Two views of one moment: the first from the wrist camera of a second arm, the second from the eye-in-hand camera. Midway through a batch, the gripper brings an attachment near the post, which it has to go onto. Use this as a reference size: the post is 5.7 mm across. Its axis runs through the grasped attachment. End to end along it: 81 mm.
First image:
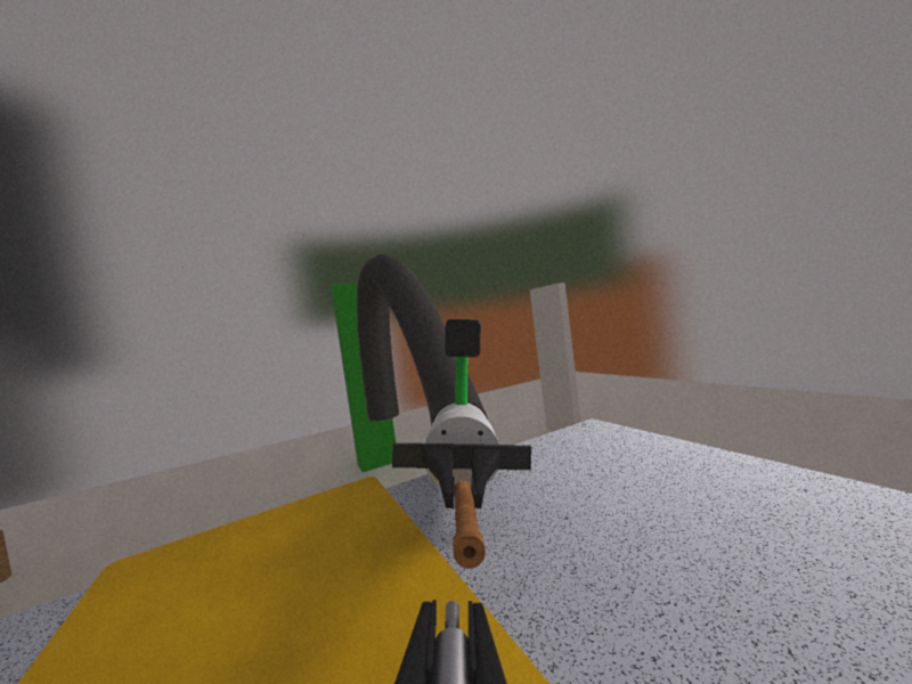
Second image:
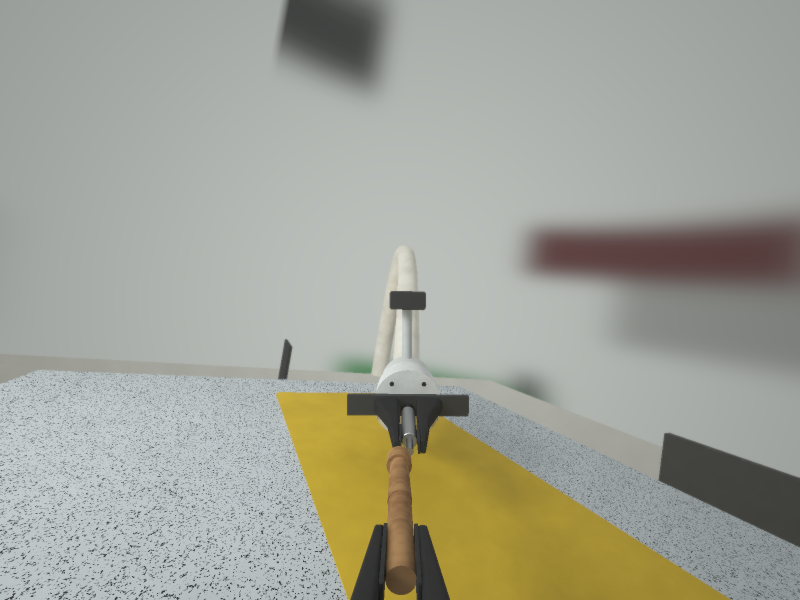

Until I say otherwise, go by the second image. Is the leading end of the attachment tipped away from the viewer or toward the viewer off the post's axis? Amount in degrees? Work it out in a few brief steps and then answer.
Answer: Leading end at [399, 457]
50 mm back along its center line: [400, 517]
If it were straight, that would be at [397, 511]
The difference has a component of 5.8 px away from the viewer
At about 2.02 px/mm, that's 5.8 / 2.02 = 2.9 mm
Its rear end leans asin(2.9 / 50) = 3° that way, so its leading end points toward the viewer
=> 3 degrees toward
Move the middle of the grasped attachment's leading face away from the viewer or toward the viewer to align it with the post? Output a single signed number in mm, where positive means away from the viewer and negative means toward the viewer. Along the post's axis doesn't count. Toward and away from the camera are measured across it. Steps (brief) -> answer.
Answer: The second image: leading end at [399, 457], post at [409, 451]
The first image: leading end at [469, 552], post at [452, 607]
Let g be the gap along the axis, d the offset away from the second image's camera, and s the offset to the right in the second image
s ≈ -7.6 mm
In the second image it looks 3.2 mm out along the axis: 0.46 g + 0.89 d + 0.03 s = 3.2
In the first image it looks 21.2 mm out along the axis: 0.62 g - 0.79 d + 0.02 s = 21.2
Solving: g = 23.7 mm, d = -8.4 mm
=> 8.4
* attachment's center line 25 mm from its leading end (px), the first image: [466, 526]
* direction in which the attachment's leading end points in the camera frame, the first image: [0.02, -0.05, -1.00]
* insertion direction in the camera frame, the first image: [0.00, 0.00, -1.00]
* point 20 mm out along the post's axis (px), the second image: [410, 466]
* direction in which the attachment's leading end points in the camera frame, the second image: [-0.01, -0.06, 1.00]
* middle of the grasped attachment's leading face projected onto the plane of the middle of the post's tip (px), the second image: [399, 440]
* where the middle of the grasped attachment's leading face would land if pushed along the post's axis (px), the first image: [471, 587]
